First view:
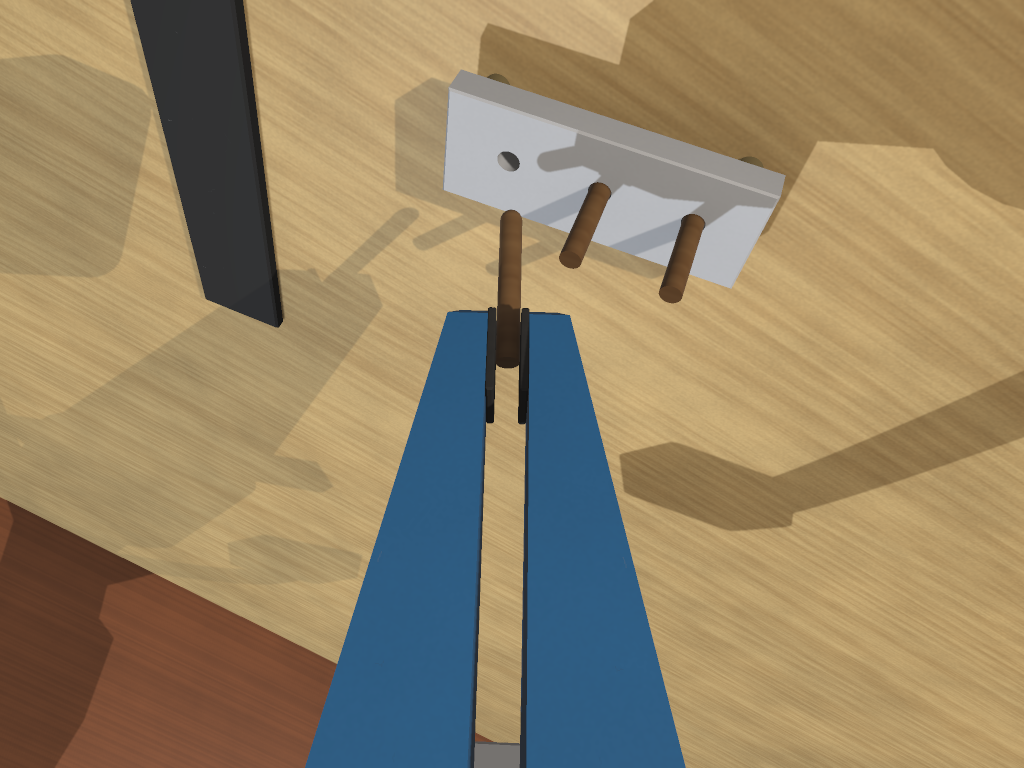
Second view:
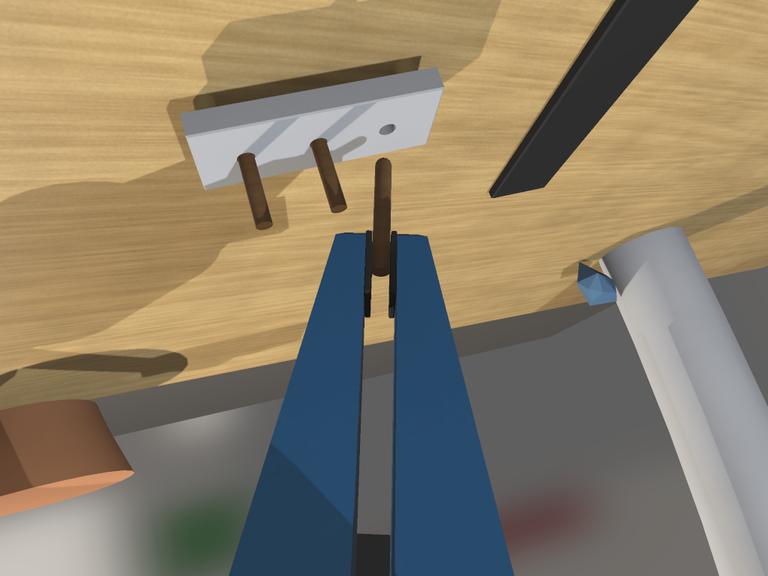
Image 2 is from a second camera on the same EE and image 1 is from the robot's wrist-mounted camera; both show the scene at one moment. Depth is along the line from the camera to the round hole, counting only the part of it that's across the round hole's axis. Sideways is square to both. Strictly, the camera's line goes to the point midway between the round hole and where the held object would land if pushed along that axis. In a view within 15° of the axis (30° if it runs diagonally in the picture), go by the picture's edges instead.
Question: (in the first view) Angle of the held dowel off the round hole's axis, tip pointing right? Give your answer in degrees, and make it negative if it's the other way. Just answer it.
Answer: -20
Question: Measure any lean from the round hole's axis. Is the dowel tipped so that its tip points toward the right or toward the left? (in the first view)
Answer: Its tip points toward the left.
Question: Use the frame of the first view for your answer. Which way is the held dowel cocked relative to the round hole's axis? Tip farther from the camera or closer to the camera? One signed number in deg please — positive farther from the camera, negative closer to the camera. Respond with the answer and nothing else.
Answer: -2
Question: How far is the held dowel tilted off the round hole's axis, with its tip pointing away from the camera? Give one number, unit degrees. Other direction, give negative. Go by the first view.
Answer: -2
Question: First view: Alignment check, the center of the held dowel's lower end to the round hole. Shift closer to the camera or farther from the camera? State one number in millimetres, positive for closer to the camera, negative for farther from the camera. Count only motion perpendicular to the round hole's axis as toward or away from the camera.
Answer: +1
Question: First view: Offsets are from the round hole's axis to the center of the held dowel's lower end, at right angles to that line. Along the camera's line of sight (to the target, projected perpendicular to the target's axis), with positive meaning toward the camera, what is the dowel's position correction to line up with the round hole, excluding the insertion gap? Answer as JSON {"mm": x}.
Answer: {"mm": 1}
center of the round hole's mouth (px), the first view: [508, 161]
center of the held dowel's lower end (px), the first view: [511, 212]
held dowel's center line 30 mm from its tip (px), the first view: [507, 356]
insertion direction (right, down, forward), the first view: [0.33, -0.76, 0.56]
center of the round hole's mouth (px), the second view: [387, 129]
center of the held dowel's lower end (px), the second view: [383, 159]
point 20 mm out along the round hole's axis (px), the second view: [411, 197]
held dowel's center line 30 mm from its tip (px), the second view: [380, 267]
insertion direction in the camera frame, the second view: [-0.30, -0.91, 0.29]
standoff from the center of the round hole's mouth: 10 mm
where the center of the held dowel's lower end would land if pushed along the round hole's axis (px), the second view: [372, 126]
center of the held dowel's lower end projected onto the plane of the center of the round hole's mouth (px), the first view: [528, 179]
